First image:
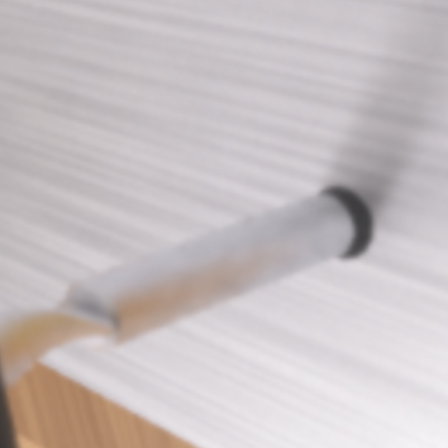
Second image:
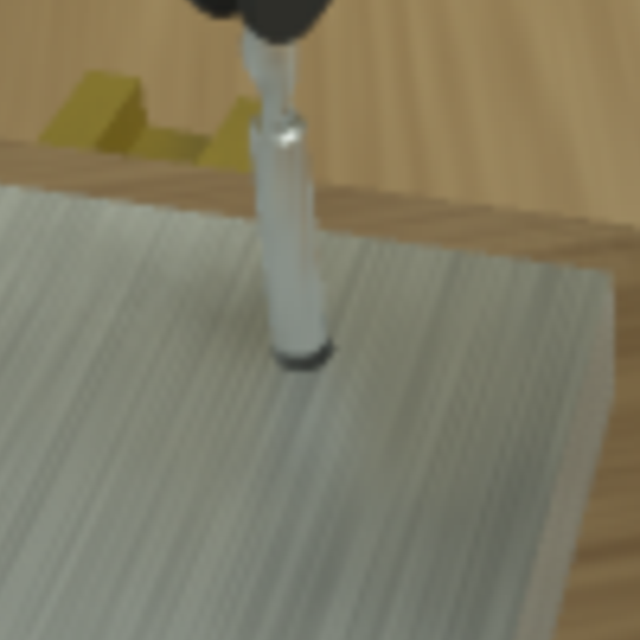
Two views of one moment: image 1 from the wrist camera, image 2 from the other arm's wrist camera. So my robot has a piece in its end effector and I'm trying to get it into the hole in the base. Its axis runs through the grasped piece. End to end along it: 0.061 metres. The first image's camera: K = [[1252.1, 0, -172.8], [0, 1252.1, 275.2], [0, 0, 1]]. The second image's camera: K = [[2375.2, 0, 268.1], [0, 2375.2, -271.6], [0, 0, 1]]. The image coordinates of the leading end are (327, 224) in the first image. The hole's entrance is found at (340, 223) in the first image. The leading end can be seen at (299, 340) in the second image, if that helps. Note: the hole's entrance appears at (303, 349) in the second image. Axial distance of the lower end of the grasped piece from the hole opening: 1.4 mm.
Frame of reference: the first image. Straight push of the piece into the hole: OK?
Yes. It's lined up and straight, so slide it straight in.
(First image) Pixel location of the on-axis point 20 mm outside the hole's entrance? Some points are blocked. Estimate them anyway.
(174, 287)
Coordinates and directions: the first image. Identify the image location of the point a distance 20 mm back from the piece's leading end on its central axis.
(160, 289)
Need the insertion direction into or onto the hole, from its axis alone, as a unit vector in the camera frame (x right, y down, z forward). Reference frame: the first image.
[0.83, -0.26, 0.49]
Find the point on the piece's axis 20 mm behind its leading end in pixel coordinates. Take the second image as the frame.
(283, 184)
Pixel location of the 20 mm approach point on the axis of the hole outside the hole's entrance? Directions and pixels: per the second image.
(286, 194)
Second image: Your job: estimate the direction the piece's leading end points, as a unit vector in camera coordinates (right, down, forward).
[0.09, 0.88, 0.48]
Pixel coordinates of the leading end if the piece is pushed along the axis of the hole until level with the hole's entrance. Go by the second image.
(300, 351)
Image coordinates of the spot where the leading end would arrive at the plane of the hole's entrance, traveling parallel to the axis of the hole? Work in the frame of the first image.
(338, 220)
